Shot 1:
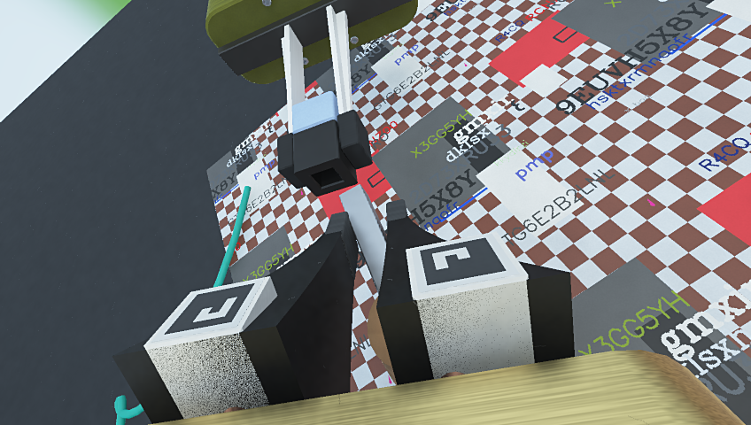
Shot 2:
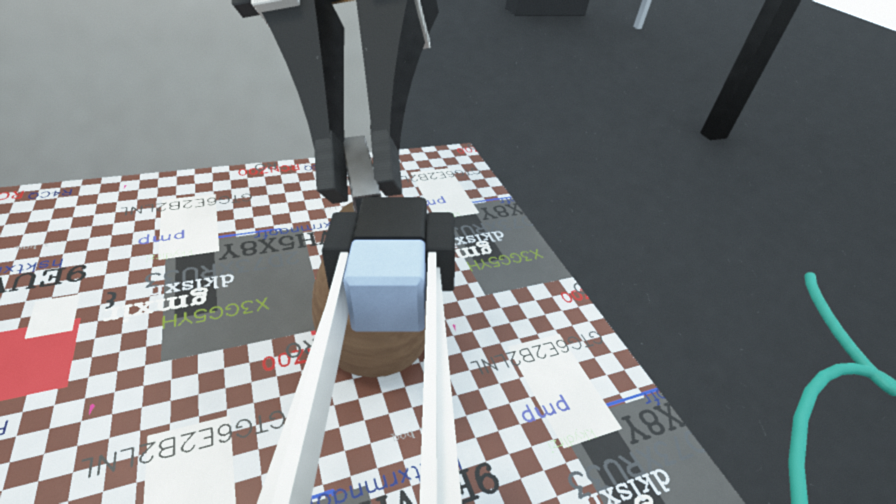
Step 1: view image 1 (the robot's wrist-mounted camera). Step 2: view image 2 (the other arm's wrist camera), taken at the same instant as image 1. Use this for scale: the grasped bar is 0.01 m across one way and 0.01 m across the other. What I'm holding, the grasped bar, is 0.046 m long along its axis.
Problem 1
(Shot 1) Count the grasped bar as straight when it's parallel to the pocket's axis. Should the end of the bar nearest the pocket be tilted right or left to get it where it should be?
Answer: right

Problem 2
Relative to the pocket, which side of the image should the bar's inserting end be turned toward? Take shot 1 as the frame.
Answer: Right

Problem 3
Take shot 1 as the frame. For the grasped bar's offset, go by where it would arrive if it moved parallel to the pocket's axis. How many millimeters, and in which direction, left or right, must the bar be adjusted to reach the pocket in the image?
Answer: 10.4 mm, left

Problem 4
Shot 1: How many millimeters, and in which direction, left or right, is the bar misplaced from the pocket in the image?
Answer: 10.4 mm, right

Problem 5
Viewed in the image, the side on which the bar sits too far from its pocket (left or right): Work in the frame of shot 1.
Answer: Right

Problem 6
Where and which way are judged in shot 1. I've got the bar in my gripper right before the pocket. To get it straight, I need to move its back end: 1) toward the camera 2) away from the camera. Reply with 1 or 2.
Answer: 2

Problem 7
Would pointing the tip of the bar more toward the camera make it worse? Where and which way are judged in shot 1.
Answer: No

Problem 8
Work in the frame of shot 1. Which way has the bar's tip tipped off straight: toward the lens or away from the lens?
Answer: Away from the lens, by 6°.

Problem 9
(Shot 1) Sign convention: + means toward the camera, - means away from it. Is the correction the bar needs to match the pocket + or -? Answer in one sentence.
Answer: The correction is -.

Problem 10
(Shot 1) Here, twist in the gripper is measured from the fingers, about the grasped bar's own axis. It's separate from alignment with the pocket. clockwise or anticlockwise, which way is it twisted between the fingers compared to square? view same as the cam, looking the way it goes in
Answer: anticlockwise

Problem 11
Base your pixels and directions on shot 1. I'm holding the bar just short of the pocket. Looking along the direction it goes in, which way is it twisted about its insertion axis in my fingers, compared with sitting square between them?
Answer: Counterclockwise
